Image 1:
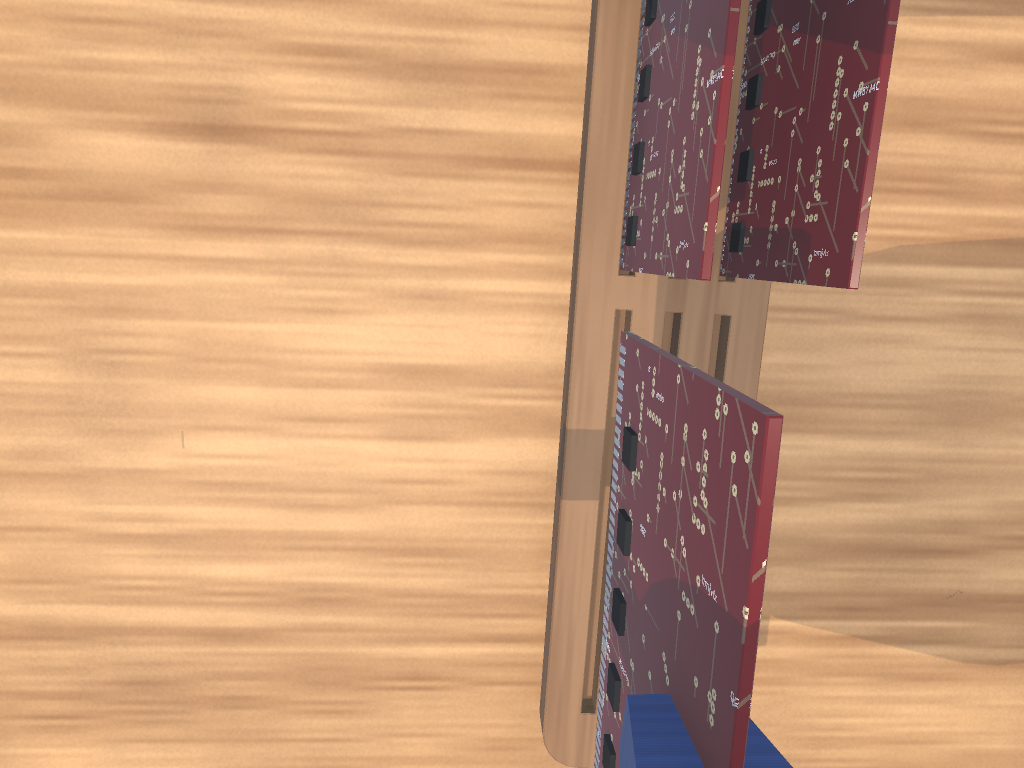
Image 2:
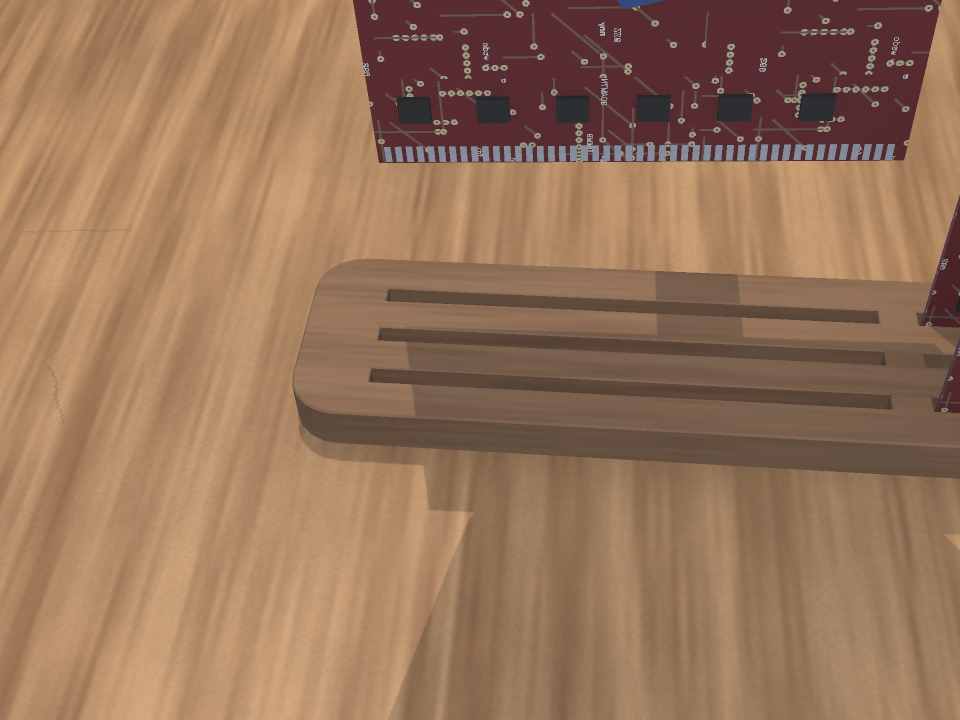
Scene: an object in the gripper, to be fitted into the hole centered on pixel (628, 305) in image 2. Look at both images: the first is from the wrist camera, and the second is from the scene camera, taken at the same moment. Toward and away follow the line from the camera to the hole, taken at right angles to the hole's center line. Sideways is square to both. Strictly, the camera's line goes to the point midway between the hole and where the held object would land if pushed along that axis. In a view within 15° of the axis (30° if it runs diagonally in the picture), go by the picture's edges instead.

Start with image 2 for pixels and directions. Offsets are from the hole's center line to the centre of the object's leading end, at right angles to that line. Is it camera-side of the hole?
No.

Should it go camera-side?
Yes.

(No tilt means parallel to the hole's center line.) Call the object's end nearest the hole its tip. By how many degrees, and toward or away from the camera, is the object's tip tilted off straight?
2 degrees, away from the camera.

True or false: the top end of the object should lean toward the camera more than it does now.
False

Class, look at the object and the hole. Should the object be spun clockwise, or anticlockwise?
clockwise

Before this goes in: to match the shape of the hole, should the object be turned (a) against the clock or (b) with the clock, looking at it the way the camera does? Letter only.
b

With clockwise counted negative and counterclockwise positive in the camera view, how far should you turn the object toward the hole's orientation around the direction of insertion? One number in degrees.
-2°
